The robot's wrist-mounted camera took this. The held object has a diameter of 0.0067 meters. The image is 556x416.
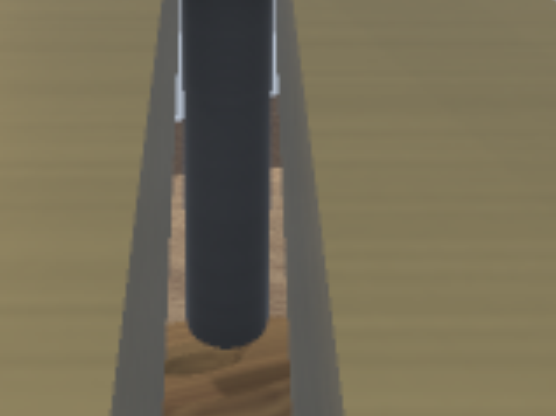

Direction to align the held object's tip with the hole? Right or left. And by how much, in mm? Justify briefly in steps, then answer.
Bottom at [227, 317], hole at [198, 356]
Gap along the axis ≈ 2.8 mm
Pushed straight in, it lands at [231, 352]
Its miss has a component of 34.0 px right
Scale that way ≈ 12.32 px/mm
Offset = 34.0 / 12.32 = 2.8 mm
Answer: Left, 2.8 mm

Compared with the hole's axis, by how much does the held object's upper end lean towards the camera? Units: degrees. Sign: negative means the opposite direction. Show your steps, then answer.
If it were straight, the held object would be seen about 74° from end-on
It's seen about 46° from end-on
Its upper end leans 74 - 46 = 28° towards the camera, so its bottom points away from the camera
Answer: 28
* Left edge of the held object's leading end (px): [186, 320]
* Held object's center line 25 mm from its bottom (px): [227, 58]
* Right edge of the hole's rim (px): [241, 350]
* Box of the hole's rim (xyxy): [154, 341, 240, 372]
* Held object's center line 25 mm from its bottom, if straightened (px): [188, 8]
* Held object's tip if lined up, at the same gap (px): [193, 321]
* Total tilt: 29°
